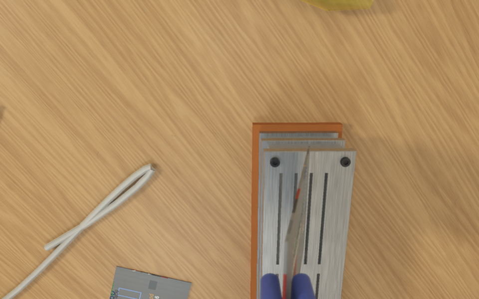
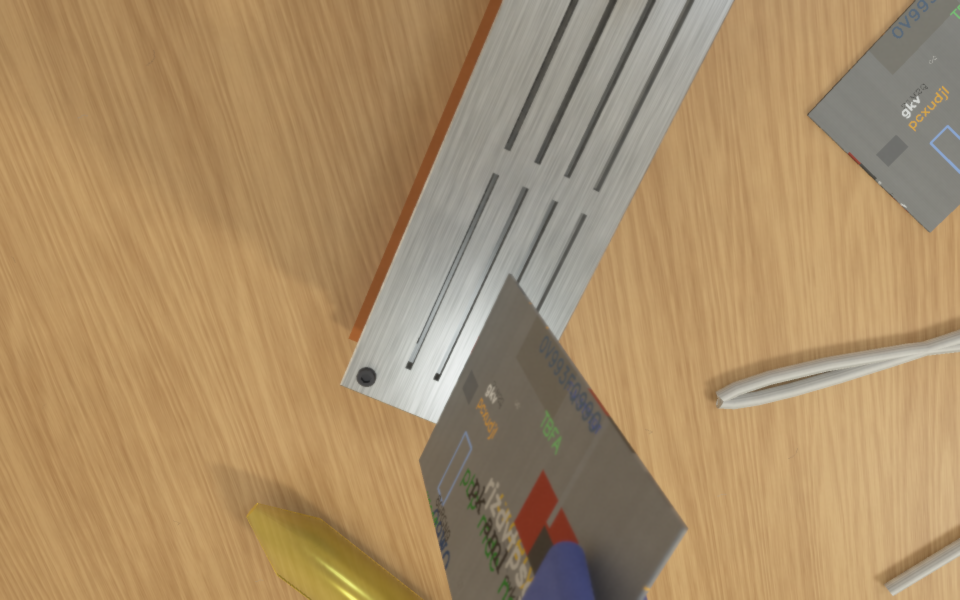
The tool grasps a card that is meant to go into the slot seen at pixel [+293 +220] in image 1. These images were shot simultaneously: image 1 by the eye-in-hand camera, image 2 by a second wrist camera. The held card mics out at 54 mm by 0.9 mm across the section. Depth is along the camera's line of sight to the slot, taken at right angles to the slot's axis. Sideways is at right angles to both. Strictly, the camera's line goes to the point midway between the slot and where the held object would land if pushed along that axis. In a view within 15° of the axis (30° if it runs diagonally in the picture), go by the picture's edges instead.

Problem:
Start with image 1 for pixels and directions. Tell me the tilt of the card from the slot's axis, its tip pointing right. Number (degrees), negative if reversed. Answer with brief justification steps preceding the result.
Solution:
Tip at (306, 198)
50 mm back along its center line: (295, 255)
If it were straight, that would be at (332, 259)
The difference has a component of 32.8 px left
At about 2.78 px/mm, that's 32.8 / 2.78 = 11.8 mm
Its rear end leans asin(11.8 / 50) = 14° that way, so its tip points right
Answer: +14
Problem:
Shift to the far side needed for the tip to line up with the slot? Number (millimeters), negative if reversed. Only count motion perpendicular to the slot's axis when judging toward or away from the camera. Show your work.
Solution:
Image 1: tip at (306, 198), slot at (293, 220)
Image 2: tip at (463, 371), slot at (507, 300)
Let g be the gap along the axis, d the offset away from image 1's camera, and s the offset to the right in image 1
s ≈ 9.8 mm
In image 1 it looks -8.7 mm out along the axis: 0.51 g + 0.86 d - 0.04 s = -8.7
In image 2 it looks 16.2 mm out along the axis: 0.31 g - 0.94 d - 0.14 s = 16.2
Solving: g = 9.8 mm, d = -15.5 mm
Answer: +15.5
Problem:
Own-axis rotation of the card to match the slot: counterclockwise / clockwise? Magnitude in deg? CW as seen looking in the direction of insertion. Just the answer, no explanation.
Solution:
0°
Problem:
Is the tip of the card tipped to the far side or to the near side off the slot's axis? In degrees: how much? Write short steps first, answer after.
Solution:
Tip at (306, 198)
50 mm back along its center line: (295, 255)
If it were straight, that would be at (332, 259)
The difference has a component of 12.1 px to the near side
At about 2.36 px/mm, that's 12.1 / 2.36 = 5.1 mm
Its rear end leans asin(5.1 / 50) = 6° that way, so its tip points to the far side
Answer: far side, 6°
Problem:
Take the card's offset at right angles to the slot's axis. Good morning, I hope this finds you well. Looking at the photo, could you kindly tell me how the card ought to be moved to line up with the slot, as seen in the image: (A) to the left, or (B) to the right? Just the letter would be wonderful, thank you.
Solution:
A
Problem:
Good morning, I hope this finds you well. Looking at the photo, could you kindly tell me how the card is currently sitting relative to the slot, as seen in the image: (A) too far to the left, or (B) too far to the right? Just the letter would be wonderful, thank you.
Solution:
B
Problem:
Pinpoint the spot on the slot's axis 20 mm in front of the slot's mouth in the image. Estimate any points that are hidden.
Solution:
(300, 241)
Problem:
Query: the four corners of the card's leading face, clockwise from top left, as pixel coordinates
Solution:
(308, 148), (310, 148), (304, 244), (302, 243)
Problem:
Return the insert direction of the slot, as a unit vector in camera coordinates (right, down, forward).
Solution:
[-0.01, -0.31, 0.95]
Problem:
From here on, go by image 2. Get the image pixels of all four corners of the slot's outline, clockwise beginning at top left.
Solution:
(550, 202), (557, 204), (466, 390), (461, 388)
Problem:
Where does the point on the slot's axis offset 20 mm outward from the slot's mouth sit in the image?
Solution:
(509, 327)
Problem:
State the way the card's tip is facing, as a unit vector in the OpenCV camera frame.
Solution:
[-0.22, -0.41, 0.89]
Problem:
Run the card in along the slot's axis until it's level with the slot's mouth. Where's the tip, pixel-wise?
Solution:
(464, 355)
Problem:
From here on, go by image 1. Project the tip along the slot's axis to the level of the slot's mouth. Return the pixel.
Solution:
(302, 190)
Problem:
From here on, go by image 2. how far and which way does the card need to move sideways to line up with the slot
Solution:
10.6 mm right
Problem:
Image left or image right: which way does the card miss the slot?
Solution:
Image left
